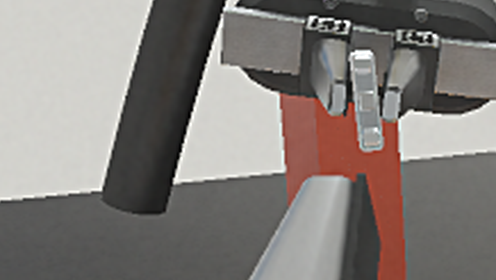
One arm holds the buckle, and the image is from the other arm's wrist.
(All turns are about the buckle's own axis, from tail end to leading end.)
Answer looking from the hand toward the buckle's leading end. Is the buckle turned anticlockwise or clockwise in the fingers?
clockwise

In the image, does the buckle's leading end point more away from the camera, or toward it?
toward
